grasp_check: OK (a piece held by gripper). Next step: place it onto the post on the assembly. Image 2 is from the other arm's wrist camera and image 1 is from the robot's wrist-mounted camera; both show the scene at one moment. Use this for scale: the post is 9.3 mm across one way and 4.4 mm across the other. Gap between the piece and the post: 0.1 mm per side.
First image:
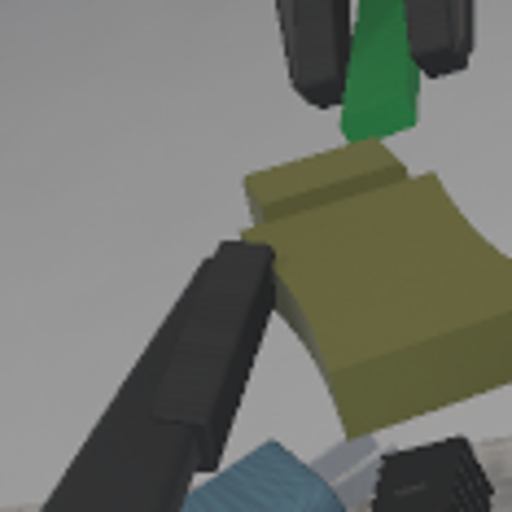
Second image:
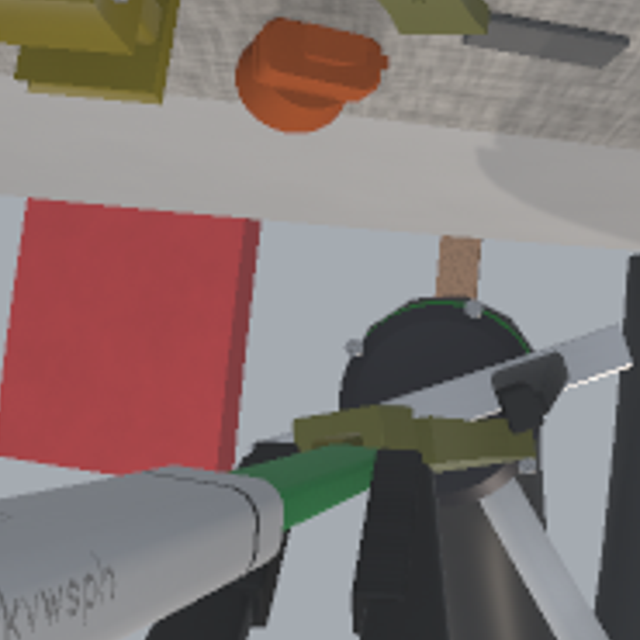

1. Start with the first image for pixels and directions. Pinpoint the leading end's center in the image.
[320, 201]

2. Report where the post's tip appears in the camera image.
[378, 123]

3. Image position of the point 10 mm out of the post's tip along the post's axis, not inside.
[374, 164]

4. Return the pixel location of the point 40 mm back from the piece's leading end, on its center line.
[442, 351]

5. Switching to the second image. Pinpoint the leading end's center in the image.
[337, 450]

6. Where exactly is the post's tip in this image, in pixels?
[360, 462]

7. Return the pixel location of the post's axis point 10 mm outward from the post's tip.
[374, 457]

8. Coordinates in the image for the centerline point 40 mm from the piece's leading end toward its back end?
[469, 445]

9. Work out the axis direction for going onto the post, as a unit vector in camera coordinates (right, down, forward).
[-0.07, -0.18, -0.98]

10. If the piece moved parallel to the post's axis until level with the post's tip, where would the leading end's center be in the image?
[315, 456]

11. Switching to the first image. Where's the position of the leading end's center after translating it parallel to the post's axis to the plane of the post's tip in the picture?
[330, 140]

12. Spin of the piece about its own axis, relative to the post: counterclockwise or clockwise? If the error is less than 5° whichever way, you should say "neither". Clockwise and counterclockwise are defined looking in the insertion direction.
clockwise

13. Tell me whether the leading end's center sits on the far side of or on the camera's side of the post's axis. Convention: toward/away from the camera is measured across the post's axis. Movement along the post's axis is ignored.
far side

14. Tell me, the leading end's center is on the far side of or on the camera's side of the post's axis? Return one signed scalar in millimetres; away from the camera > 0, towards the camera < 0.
3.4

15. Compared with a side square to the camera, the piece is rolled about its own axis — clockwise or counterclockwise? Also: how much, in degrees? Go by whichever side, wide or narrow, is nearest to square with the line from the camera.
clockwise, 23°

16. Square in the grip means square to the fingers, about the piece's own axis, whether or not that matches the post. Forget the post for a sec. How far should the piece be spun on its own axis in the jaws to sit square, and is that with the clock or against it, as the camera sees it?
13 degrees with the clock

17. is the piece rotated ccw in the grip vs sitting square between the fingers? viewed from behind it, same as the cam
yes

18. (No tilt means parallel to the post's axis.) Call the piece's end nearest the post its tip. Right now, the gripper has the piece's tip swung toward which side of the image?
Left

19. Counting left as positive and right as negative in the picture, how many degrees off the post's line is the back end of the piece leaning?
-20°

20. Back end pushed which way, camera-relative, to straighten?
Away from the camera.

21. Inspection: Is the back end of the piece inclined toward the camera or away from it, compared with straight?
The back end is inclined 13° toward the camera.
